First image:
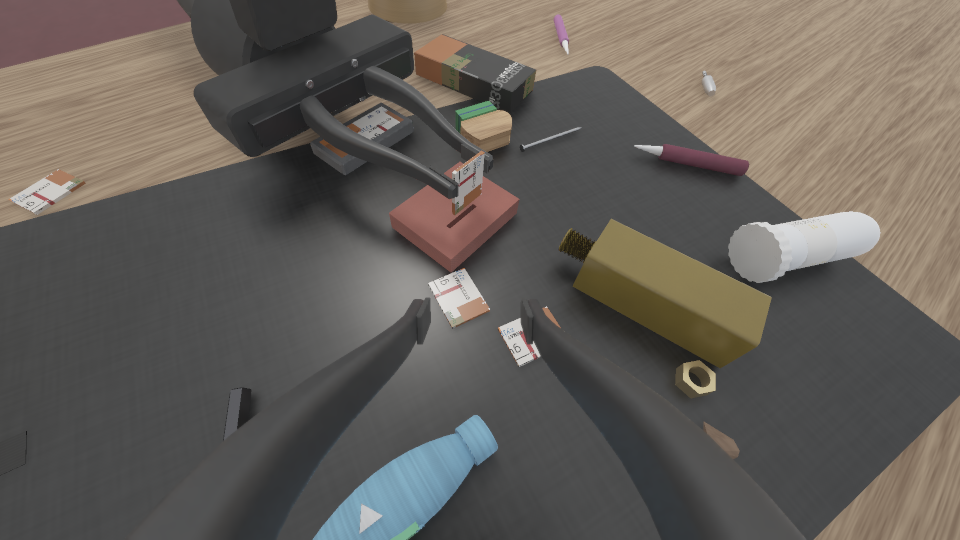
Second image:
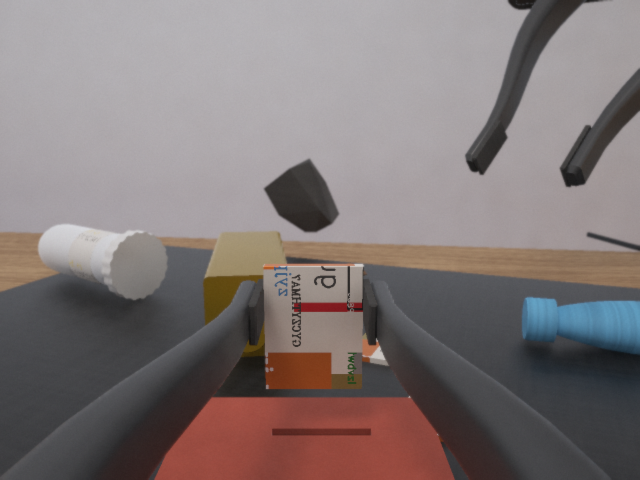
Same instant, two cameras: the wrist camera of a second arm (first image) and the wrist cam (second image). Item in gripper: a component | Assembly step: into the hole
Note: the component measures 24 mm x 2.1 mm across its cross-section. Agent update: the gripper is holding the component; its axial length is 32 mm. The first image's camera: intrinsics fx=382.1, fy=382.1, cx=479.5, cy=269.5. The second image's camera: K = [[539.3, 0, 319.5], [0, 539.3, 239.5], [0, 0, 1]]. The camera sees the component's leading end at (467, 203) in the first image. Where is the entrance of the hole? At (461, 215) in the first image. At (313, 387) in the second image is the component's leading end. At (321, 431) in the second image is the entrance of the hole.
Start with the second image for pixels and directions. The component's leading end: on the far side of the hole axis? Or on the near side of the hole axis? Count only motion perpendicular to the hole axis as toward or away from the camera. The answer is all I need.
far side
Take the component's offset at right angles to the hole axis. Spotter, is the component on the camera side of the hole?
No
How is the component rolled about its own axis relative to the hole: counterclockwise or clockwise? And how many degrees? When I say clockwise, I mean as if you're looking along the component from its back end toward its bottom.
0°
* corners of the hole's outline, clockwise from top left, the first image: (446, 225), (473, 203), (476, 206), (449, 228)
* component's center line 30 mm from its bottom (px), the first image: (468, 164)
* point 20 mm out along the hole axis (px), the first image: (462, 192)
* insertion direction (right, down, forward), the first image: [-0.05, 0.56, 0.83]
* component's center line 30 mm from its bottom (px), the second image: (313, 272)
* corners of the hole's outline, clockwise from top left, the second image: (272, 428), (370, 428), (371, 435), (271, 435)
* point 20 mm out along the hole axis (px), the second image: (321, 358)
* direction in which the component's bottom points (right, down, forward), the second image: [0.00, 0.98, 0.21]
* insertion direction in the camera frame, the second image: [0.00, 0.98, 0.21]
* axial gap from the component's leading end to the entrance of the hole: 10.9 mm
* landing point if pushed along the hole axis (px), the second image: (313, 426)
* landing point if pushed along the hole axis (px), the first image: (466, 216)
